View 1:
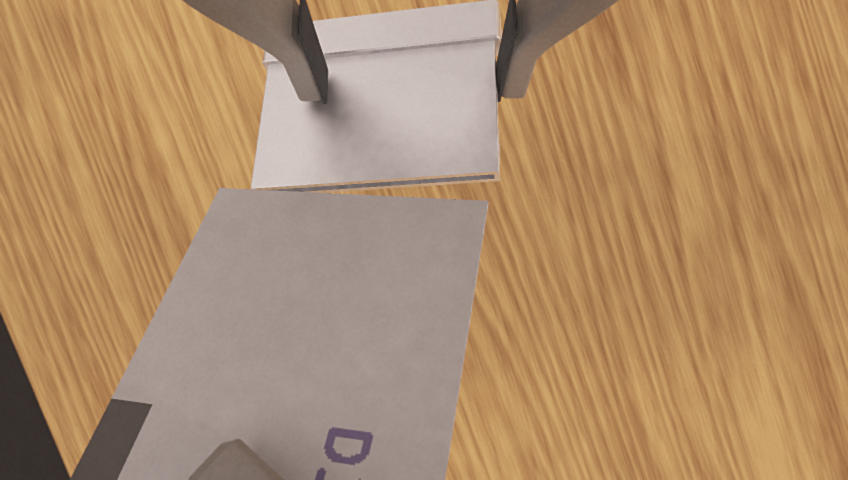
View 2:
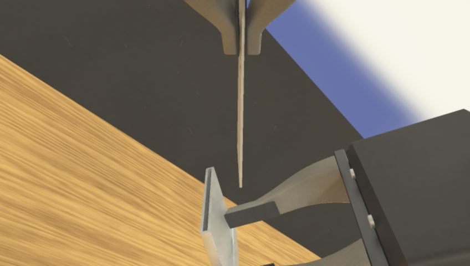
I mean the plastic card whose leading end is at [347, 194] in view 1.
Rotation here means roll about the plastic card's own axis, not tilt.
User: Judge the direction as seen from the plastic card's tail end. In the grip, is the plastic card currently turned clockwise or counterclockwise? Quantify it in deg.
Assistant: Counterclockwise, 3°
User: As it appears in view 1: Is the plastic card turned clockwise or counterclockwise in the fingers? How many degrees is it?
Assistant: Counterclockwise, 3°
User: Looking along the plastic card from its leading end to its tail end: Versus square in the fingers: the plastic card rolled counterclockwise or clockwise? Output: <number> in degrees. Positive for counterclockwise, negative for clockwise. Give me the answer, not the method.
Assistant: -3
